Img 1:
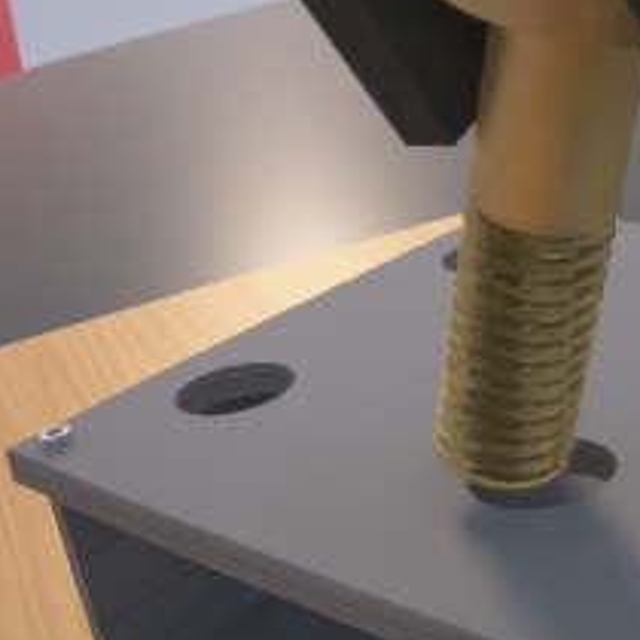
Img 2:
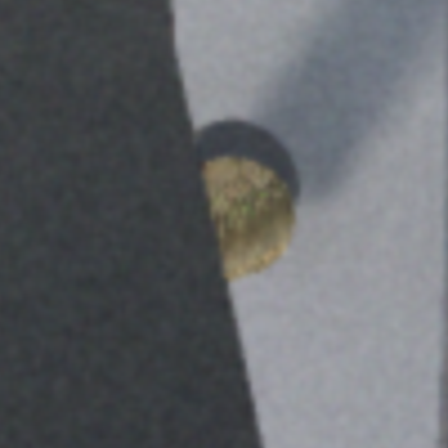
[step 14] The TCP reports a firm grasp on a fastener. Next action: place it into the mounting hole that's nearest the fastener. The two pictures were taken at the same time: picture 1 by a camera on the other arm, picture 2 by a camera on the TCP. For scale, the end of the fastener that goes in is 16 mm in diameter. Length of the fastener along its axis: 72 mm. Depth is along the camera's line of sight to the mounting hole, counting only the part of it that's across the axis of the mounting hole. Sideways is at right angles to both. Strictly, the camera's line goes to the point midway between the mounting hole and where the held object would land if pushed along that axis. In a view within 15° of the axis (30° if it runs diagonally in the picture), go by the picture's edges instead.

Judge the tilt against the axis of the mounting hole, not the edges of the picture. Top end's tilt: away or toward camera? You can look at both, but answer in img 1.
toward

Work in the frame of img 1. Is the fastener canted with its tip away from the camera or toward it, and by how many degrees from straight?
Tip away from the camera, 15°

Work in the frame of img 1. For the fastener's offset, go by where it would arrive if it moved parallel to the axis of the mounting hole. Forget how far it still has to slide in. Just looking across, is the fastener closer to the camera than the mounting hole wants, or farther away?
farther away

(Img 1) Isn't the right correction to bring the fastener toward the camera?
Yes

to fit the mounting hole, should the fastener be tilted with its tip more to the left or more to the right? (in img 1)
right

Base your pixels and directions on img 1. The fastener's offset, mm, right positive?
-3.9 mm

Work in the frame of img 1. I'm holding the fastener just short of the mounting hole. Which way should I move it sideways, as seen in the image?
Right.
